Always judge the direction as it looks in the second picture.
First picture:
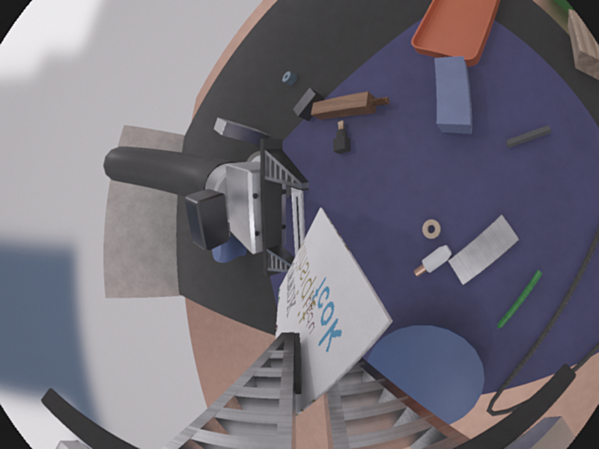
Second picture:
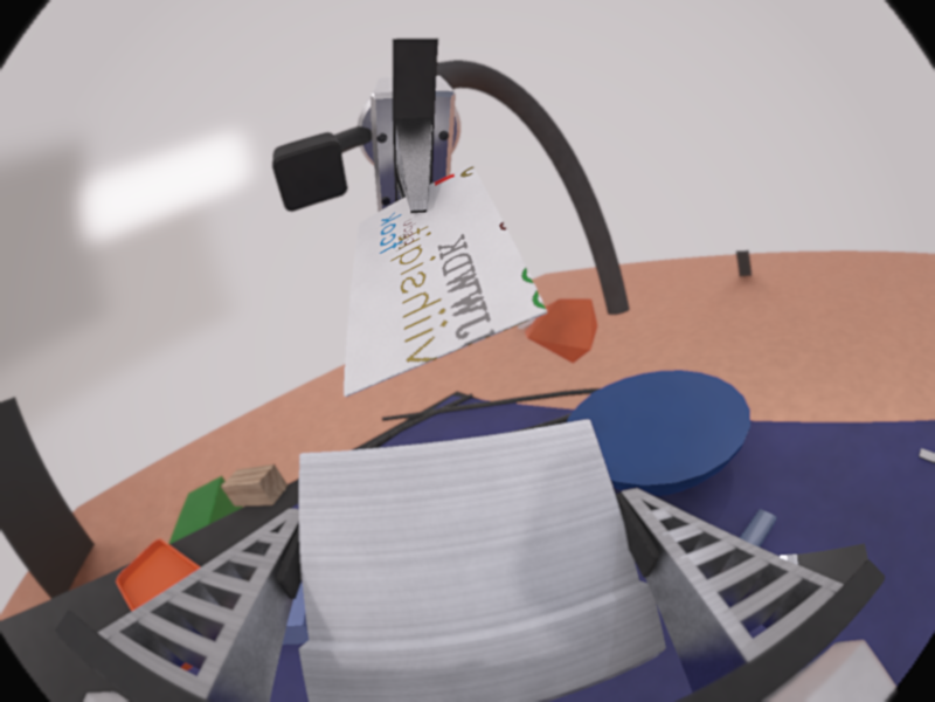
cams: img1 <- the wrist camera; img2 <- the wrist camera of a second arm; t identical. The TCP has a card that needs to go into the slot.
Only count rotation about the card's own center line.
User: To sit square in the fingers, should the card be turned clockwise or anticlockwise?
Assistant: Clockwise

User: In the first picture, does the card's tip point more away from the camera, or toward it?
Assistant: Away

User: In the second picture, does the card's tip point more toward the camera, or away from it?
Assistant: Toward
